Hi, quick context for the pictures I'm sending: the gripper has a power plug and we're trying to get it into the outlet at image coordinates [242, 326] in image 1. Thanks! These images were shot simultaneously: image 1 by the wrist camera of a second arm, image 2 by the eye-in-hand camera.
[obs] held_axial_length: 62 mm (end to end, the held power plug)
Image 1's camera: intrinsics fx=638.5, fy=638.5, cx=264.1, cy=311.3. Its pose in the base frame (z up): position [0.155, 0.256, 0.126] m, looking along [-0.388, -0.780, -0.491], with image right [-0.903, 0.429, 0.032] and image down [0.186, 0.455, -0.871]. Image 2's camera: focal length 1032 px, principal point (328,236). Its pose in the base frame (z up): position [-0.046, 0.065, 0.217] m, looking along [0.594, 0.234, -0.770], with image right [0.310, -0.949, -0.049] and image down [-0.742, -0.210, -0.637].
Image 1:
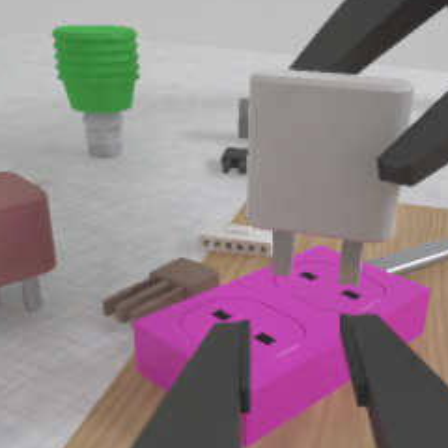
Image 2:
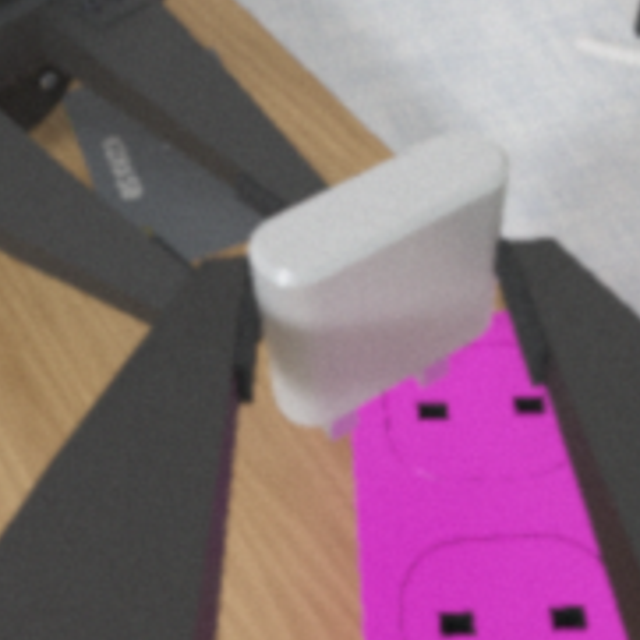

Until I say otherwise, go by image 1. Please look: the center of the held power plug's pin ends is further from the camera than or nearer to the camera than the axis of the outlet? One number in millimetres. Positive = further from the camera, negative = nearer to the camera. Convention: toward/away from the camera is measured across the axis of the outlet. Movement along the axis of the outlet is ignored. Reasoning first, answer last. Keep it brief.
Image 1: bottom at (314,278), outlet at (242,326)
Image 2: bottom at (385,401), outlet at (481,408)
Let g be the gap along the axis, d the offset away from image 1's camera, and s the offset to the right in image 1
s ≈ 23.7 mm
In image 1 it looks 15.9 mm out along the axis: 0.86 g + 0.51 d - 0.03 s = 15.9
In image 2 it looks -19.2 mm across the axis (right is positive): 0.83 d - 0.56 s = -19.2
Solving: g = 23.6 mm, d = -7.1 mm
Answer: -7.1

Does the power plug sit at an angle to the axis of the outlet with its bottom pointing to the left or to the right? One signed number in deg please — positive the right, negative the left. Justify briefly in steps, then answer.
Bottom at (314,278)
50 mm back along its center line: (327,122)
If it were straight, that would be at (327,122)
The difference has a component of 0.0 px to the left
At about 3.5 px/mm, that's 0.0 / 3.5 = 0.0 mm
Its rear end leans asin(0.0 / 50) = 0° that way
Answer: 0

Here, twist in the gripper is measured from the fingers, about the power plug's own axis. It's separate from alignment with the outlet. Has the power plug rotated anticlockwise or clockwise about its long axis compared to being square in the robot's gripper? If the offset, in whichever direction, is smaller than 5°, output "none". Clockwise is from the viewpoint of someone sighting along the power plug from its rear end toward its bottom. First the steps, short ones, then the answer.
Across its bottom, its midline runs from (272,272) to (358,285)
Square in the fingers, that would run from (283,264) to (349,293)
So it's rolled about 30° anticlockwise
Answer: anticlockwise

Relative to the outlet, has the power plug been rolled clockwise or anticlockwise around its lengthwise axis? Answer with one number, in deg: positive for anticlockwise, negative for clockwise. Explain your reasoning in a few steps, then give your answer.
Across its bottom, its midline runs from (272,272) to (358,285)
Matched to the outlet, that would run from (283,264) to (349,293)
So it's rolled about 30° anticlockwise
Answer: 30

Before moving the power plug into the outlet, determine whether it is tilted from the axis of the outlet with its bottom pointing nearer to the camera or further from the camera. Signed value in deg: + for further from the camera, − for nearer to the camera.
0
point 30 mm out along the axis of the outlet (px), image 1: (243,248)
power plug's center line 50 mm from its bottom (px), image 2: (383,247)
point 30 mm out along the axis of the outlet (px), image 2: (490,333)
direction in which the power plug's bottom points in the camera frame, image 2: [0.05, 0.64, 0.77]
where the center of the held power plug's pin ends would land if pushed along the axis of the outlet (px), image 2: (386,456)
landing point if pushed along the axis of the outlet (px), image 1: (310,340)

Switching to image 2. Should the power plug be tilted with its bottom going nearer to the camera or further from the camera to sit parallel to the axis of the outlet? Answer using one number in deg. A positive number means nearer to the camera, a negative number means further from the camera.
0

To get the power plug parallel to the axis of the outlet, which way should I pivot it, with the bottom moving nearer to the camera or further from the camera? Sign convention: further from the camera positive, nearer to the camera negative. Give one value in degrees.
0

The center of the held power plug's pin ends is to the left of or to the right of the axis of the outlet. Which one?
left

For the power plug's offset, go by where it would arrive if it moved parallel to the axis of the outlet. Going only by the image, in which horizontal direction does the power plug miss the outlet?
Leftward
